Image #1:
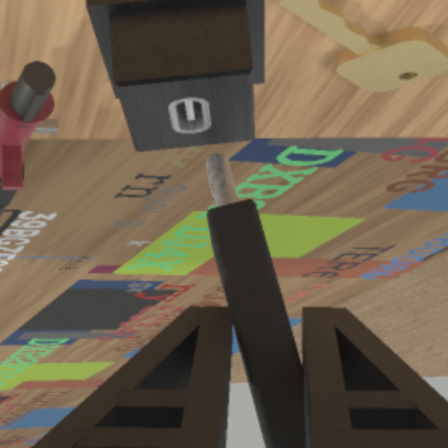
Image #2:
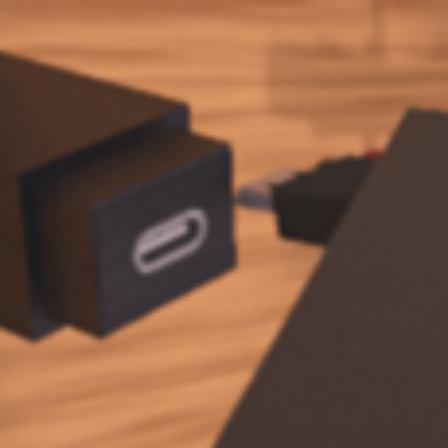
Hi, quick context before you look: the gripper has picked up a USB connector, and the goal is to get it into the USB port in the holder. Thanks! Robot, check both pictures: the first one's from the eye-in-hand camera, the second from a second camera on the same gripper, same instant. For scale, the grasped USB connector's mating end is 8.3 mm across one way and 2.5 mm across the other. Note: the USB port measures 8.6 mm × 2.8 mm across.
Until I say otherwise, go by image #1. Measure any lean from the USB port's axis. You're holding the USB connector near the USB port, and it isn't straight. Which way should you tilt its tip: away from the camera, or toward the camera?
toward

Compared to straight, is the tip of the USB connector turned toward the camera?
No

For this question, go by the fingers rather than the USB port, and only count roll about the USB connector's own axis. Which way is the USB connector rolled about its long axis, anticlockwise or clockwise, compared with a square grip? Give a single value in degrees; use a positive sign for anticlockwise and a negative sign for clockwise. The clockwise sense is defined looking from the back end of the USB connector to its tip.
+1

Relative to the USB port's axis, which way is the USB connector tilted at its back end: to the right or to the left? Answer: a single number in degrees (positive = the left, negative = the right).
-9

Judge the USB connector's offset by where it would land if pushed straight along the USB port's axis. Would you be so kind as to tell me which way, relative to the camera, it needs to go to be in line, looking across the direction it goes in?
Toward the camera

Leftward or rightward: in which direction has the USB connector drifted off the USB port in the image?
Rightward

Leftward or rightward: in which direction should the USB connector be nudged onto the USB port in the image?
Leftward

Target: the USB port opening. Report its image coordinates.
(190, 115)

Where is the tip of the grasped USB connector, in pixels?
(217, 167)

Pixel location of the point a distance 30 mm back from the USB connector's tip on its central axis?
(284, 412)

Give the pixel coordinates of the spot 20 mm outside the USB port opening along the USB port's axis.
(207, 295)

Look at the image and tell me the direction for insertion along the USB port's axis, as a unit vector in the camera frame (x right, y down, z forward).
[-0.11, -0.95, 0.28]

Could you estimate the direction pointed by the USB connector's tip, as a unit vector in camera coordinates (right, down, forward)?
[-0.26, -0.90, 0.36]

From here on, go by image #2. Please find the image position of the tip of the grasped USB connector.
(263, 187)

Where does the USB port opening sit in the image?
(170, 240)

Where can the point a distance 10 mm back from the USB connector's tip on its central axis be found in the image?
(334, 199)

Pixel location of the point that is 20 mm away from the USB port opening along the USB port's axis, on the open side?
(329, 295)

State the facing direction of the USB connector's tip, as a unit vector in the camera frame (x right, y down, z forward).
[-0.75, -0.14, 0.65]

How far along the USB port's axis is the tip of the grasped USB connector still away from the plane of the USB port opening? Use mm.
2 mm

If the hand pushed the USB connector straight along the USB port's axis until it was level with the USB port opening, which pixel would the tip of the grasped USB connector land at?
(247, 182)

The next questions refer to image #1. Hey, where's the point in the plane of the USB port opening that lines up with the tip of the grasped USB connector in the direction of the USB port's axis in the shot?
(215, 150)
